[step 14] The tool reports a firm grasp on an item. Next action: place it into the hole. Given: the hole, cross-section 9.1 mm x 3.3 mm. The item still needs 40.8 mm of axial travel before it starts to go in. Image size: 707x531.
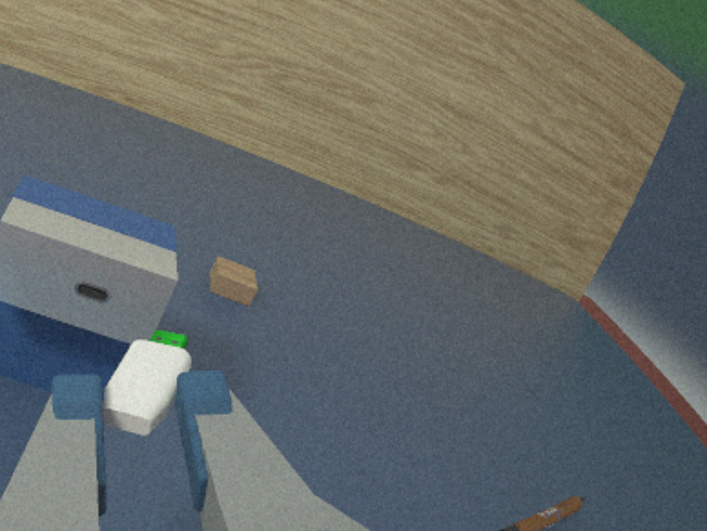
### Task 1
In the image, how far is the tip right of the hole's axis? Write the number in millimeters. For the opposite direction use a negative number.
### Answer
20
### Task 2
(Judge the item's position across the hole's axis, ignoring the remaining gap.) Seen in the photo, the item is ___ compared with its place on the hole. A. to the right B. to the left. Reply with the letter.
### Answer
A
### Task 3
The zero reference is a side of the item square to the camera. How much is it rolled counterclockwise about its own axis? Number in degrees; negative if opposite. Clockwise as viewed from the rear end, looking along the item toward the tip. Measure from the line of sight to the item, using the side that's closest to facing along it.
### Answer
19
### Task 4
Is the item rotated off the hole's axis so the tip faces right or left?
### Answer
right
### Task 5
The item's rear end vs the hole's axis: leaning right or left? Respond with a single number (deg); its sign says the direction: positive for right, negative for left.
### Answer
-18
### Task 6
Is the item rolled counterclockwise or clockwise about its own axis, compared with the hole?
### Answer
counterclockwise
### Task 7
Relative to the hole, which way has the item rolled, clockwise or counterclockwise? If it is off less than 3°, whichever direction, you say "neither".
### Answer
counterclockwise
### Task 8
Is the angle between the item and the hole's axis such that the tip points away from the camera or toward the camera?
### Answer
toward
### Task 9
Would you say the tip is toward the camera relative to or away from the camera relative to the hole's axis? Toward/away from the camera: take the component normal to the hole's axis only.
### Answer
toward
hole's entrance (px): (92, 292)
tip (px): (171, 336)
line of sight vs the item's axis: 40°
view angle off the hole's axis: 29°
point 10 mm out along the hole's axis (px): (89, 309)
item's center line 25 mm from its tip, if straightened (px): (174, 407)
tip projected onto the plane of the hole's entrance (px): (166, 257)
